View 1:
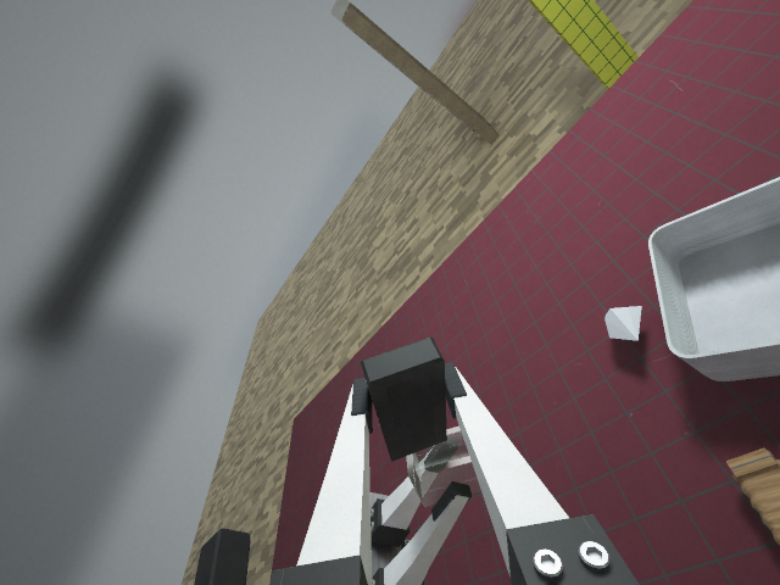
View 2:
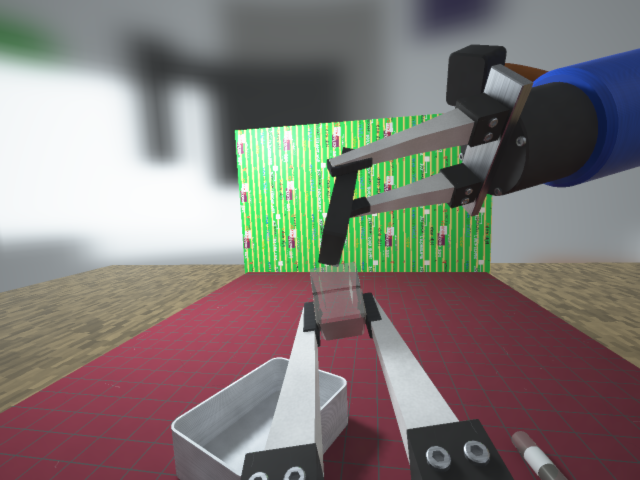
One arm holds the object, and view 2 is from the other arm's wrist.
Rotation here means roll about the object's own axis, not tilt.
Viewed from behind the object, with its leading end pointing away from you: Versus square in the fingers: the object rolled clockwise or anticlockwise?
anticlockwise
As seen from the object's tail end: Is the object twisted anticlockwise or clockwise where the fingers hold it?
anticlockwise
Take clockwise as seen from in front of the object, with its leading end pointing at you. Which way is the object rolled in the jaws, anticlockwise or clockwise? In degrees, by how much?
11.0 deg clockwise
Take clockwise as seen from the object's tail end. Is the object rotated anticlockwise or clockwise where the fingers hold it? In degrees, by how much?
11.0 deg anticlockwise
